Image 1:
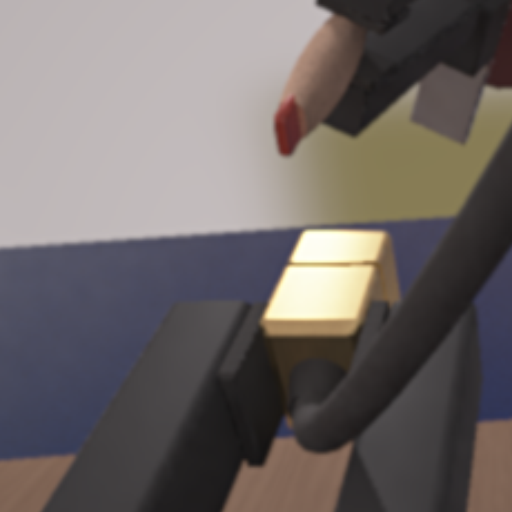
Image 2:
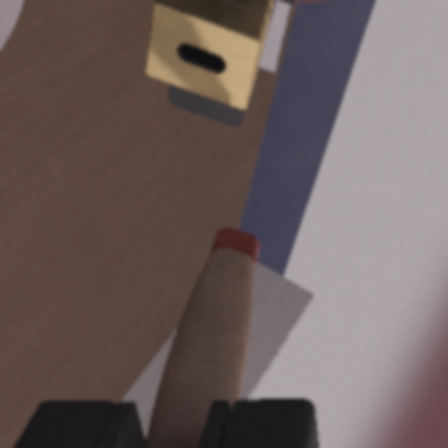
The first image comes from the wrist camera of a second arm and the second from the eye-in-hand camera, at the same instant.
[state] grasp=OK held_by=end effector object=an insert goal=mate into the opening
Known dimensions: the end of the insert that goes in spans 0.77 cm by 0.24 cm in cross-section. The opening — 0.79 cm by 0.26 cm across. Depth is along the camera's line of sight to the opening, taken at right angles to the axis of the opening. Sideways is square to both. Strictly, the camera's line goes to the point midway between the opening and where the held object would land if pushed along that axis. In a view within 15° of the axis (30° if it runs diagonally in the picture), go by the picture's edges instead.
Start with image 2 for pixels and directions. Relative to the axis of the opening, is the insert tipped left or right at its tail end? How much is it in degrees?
0.0 deg

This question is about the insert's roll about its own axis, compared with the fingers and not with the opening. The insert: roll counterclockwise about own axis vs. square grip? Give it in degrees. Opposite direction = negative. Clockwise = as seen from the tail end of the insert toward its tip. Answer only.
-18.6

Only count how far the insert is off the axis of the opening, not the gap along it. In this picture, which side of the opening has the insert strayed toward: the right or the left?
It has strayed toward the right.

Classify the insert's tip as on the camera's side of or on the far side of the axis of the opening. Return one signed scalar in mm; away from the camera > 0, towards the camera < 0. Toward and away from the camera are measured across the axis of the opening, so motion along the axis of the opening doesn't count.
13.5

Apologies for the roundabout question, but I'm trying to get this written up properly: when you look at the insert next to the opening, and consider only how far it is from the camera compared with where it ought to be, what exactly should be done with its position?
Move it closer to the camera
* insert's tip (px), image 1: [281, 139]
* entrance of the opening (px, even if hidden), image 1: [355, 285]
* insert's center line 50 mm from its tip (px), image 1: [341, 43]
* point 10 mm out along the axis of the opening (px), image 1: [367, 252]
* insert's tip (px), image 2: [239, 234]
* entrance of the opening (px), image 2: [201, 58]
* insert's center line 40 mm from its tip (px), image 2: [197, 398]
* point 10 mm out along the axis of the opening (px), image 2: [191, 86]
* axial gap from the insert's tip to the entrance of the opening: 24.1 mm
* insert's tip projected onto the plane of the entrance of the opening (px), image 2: [258, 159]
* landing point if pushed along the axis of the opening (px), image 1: [238, 206]

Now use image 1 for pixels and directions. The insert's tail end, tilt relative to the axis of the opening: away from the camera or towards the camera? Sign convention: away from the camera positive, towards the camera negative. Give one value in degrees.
0.0
